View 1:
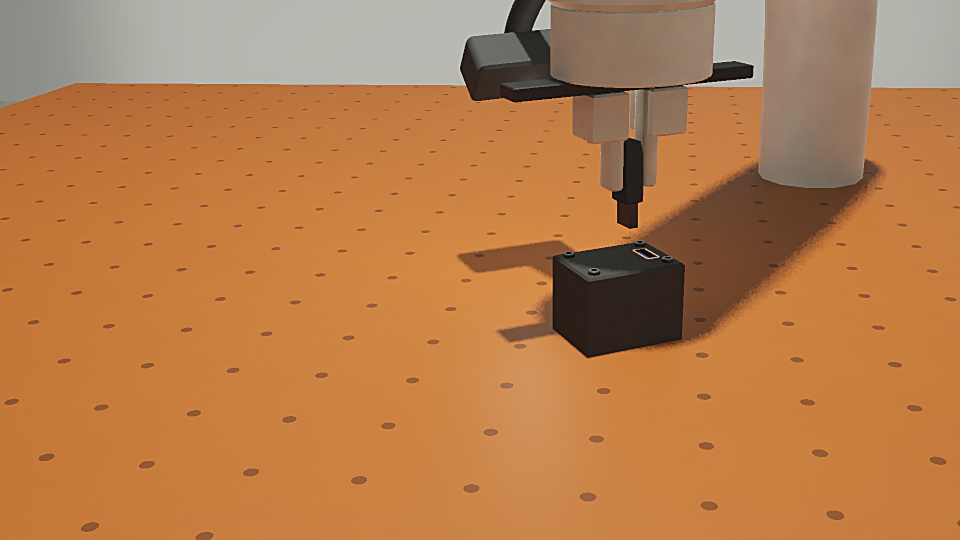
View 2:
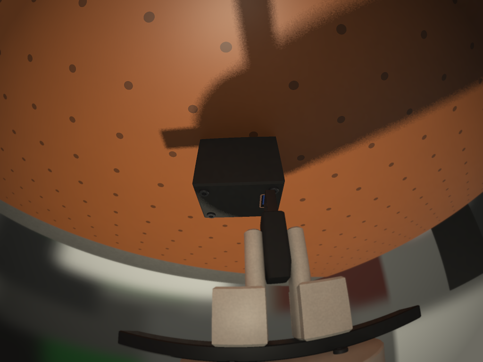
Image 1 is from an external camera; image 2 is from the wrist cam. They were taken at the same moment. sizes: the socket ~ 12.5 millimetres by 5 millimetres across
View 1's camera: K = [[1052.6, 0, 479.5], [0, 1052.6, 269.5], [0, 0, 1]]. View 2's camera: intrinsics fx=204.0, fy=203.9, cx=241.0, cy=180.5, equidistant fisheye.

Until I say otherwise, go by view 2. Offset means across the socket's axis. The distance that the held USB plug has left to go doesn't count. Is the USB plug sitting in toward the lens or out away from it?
in
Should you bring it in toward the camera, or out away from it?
Out away from it
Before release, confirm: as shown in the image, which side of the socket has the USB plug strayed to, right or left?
Right
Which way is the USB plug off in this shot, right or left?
It's off to the right.
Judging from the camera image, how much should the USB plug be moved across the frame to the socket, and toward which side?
1.9 mm toward the left
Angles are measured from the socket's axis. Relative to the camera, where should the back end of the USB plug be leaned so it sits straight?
Away from the camera
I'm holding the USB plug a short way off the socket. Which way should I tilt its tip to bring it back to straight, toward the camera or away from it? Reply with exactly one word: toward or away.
toward
